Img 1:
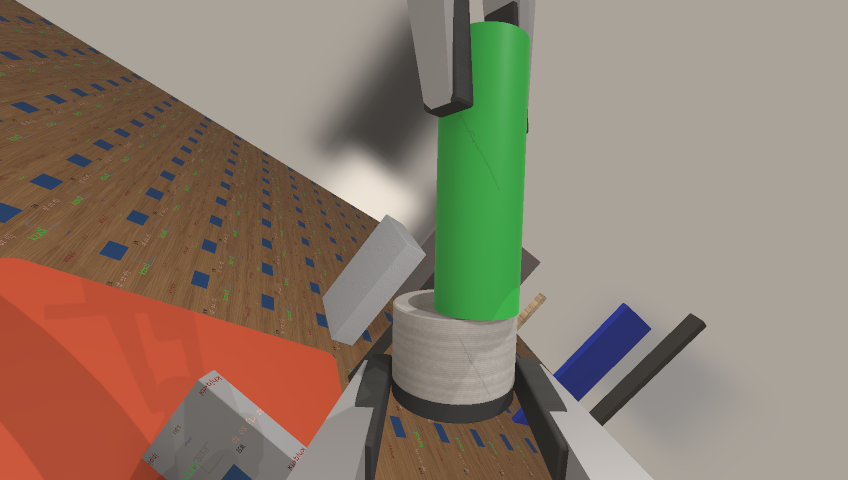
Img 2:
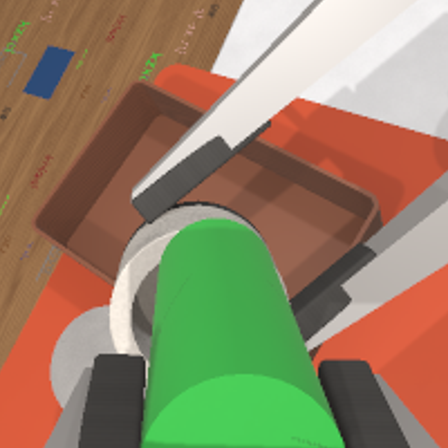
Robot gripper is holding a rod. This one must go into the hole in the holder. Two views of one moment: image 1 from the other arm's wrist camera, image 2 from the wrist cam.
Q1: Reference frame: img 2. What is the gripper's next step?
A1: Move the rod 4.0 mm to the left and 8.2 mm further from the camera. Then push it straight in.
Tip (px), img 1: [475, 308]
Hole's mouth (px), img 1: [454, 301]
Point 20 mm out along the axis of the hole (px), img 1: [457, 231]
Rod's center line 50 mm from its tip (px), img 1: [482, 113]
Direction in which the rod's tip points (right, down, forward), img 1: [-0.02, 1.00, 0.07]
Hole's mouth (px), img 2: [200, 317]
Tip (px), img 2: [215, 274]
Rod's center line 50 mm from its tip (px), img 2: [233, 401]
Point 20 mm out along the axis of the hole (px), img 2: [203, 361]
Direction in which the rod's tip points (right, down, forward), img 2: [0.00, -0.10, 1.00]
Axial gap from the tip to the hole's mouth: 0.3 mm
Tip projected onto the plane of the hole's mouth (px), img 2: [215, 273]
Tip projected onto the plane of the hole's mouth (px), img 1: [475, 309]
